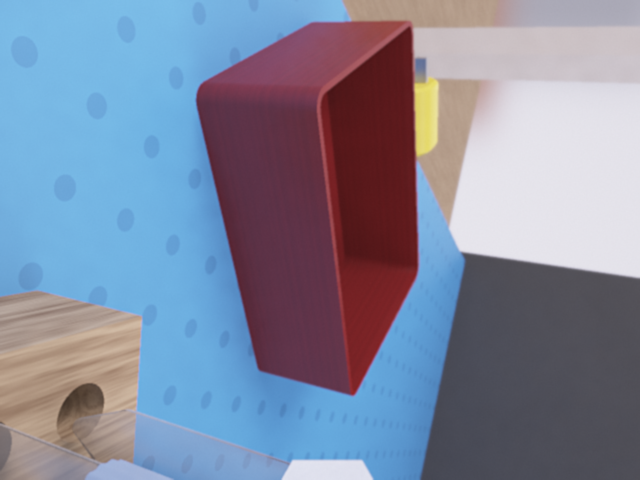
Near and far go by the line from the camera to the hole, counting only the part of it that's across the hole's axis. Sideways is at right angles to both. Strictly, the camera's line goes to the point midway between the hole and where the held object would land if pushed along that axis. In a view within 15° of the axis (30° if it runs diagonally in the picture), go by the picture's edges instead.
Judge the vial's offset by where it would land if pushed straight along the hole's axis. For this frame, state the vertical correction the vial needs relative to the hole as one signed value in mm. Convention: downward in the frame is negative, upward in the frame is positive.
+3 mm
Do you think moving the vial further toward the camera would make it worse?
Yes
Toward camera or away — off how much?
3 mm toward the camera.
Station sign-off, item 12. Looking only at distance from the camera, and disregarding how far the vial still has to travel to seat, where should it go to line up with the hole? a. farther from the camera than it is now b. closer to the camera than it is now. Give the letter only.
a
